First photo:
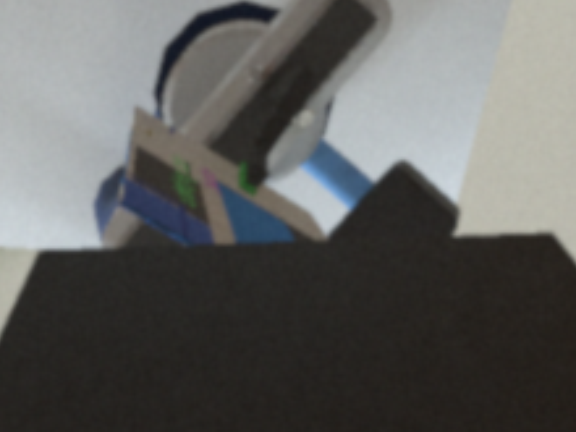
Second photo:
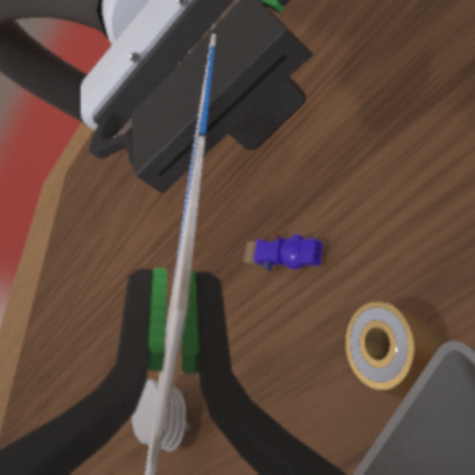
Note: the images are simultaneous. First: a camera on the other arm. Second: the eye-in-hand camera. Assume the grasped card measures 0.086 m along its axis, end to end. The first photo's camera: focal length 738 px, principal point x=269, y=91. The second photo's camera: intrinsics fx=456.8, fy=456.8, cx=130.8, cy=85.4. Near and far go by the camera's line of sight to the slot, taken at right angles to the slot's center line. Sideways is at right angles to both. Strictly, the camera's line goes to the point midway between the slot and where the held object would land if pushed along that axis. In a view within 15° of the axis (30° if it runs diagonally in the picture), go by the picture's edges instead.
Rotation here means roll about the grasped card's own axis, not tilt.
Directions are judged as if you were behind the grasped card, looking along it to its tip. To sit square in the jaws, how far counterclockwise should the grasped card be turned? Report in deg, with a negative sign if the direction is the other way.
6

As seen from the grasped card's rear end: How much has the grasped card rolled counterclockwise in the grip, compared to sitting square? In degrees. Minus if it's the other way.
-6
